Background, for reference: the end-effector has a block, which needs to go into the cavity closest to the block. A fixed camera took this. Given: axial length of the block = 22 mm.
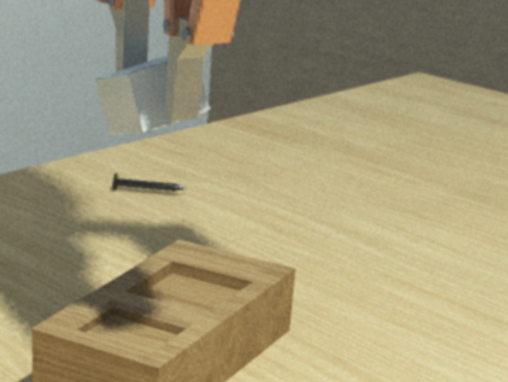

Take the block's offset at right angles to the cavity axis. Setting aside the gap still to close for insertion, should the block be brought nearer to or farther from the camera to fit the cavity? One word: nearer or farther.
nearer

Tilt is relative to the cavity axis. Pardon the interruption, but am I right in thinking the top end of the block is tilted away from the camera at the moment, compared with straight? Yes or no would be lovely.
Yes

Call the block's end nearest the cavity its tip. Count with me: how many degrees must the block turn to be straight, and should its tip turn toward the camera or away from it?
11.0 degrees, away from the camera.

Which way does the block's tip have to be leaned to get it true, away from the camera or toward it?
Away

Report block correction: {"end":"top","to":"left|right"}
{"end":"top","to":"right"}

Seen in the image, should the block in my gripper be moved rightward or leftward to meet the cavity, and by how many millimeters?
Leftward, 8.3 mm

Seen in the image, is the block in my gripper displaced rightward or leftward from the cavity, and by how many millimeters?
Rightward, 8.3 mm

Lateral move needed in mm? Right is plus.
-8.3 mm
